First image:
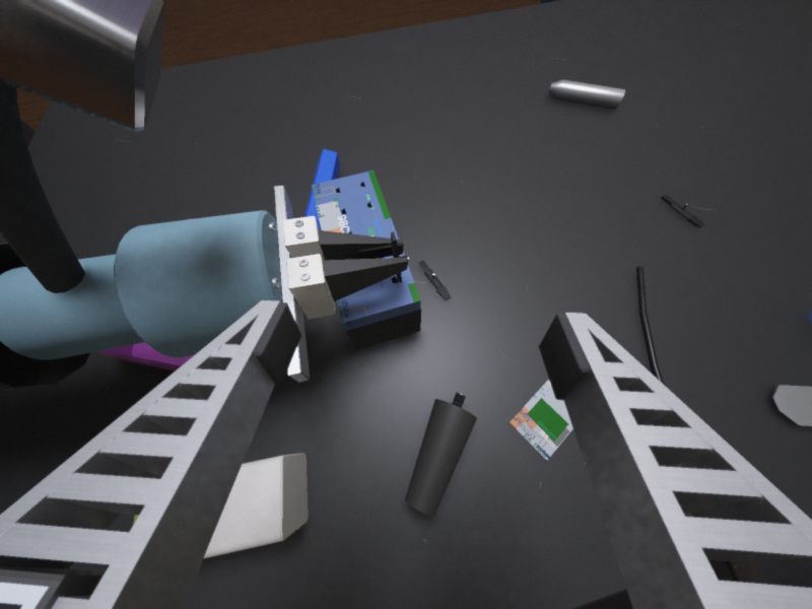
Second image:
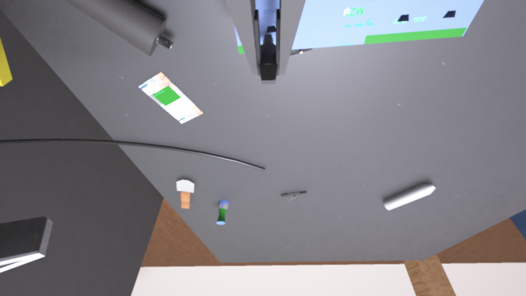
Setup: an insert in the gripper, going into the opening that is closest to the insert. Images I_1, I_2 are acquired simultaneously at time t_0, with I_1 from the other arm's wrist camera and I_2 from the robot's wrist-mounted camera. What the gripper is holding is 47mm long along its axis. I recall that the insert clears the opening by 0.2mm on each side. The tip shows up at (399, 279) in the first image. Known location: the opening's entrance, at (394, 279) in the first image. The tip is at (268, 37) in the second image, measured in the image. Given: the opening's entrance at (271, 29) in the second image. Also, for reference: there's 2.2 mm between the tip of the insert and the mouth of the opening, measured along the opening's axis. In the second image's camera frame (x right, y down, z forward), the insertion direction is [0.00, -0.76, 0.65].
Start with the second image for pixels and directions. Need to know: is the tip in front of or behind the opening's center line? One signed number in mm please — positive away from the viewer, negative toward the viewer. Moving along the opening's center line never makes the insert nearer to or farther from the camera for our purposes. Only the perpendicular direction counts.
+3.3
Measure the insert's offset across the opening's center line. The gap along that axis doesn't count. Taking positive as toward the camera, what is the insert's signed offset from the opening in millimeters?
-3.3 mm
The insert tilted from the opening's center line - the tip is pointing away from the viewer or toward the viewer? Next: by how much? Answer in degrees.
Away, 1 deg
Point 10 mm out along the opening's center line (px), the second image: (271, 36)
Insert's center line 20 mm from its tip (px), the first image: (397, 263)
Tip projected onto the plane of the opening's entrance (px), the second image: (268, 35)
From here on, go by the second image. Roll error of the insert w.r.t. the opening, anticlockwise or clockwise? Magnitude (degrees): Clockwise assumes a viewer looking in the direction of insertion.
Clockwise, 3 deg
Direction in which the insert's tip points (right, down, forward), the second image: [0.00, -0.75, 0.66]
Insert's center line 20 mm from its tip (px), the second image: (268, 53)
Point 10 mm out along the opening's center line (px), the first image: (393, 272)
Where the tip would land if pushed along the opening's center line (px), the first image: (399, 281)
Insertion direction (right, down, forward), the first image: [0.03, 0.43, 0.90]
